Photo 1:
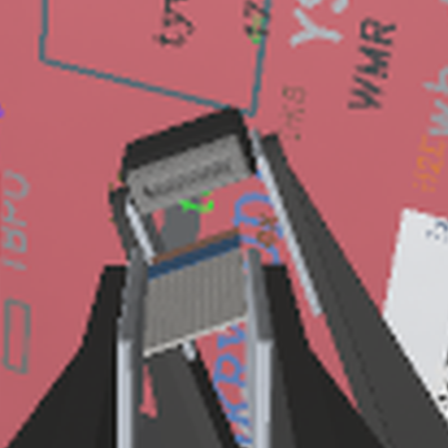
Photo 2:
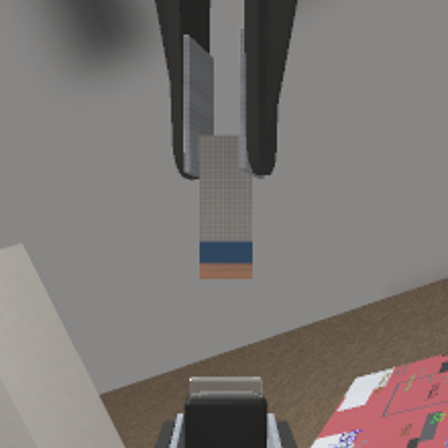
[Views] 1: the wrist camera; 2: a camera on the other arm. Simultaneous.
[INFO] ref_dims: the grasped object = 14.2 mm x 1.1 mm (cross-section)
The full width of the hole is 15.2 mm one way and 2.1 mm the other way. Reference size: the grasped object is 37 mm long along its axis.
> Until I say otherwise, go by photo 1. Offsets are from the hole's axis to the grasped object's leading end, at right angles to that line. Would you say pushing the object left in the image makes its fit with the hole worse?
No

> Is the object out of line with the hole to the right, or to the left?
right

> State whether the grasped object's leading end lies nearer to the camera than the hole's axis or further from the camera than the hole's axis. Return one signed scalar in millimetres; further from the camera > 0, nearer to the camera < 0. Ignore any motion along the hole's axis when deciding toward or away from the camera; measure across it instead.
3.1

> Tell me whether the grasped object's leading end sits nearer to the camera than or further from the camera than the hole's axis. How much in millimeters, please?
further, 3.1 mm

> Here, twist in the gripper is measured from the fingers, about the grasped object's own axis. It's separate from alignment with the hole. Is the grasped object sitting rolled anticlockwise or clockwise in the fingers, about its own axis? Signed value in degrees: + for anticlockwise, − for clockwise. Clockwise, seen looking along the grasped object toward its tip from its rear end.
20

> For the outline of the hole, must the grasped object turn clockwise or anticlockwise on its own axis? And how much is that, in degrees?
0 degrees
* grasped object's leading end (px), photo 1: [195, 245]
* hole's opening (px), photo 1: [188, 179]
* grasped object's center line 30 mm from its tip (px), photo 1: [195, 315]
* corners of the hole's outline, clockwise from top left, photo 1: [144, 188], [228, 158], [232, 169], [148, 199]
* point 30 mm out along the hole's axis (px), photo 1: [187, 230]
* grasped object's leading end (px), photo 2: [225, 279]
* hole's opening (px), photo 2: [225, 378]
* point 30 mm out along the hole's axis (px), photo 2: [225, 270]
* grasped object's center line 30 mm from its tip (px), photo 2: [225, 164]
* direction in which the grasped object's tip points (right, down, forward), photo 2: [0.00, 0.99, 0.14]
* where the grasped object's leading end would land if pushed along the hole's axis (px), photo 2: [225, 379]
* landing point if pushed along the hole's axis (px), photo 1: [195, 196]
